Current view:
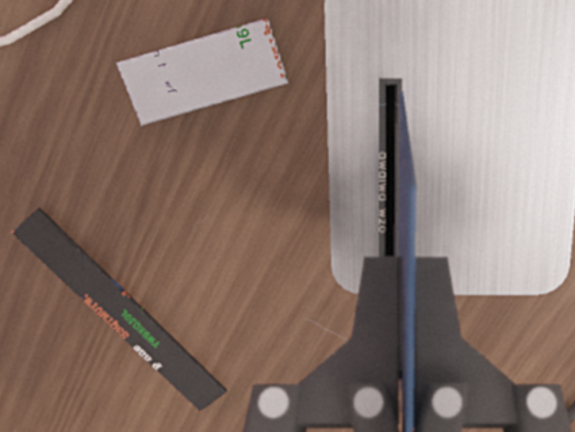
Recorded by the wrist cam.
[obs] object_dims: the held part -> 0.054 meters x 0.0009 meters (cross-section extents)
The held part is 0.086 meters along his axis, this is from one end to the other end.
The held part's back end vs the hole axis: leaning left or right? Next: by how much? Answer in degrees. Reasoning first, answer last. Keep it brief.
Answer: Leading end at x=400, y=196
50 mm back along its center line: x=404, y=272
If it were straight, that would be at x=405, y=272
The difference has a component of 1.1 px left
At about 5.28 px/mm, that's 1.1 / 5.28 = 0.2 mm
Its back end leans asin(0.2 / 50) = 0° that way
Answer: 0 degrees
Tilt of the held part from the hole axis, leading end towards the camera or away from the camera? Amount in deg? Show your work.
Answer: If it were straight, the held part would be seen about 17° from end-on
It's seen about 17° from end-on
Its back end leans 17 - 17 = 0°
Answer: 0 degrees
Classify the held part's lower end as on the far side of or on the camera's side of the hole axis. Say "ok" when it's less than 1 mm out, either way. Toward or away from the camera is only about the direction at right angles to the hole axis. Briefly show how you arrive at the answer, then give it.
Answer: Leading end at x=400, y=196, hole at x=390, y=183
Gap along the axis ≈ 20.5 mm
Pushed straight in, it lands at x=399, y=176
Its miss has a component of 6.4 px towards the camera
Scale that way ≈ 3.37 px/mm
Offset = 6.4 / 3.37 = 1.9 mm
Answer: Camera's side
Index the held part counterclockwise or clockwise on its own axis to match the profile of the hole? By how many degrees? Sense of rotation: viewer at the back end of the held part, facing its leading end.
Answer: 0 degrees
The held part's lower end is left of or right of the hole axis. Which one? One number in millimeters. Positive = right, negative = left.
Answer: 2.7
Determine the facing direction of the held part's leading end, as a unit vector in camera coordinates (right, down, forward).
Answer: [0.00, -0.32, 0.95]
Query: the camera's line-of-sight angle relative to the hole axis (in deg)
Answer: 15 degrees
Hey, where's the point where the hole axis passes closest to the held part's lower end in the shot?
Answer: x=390, y=204
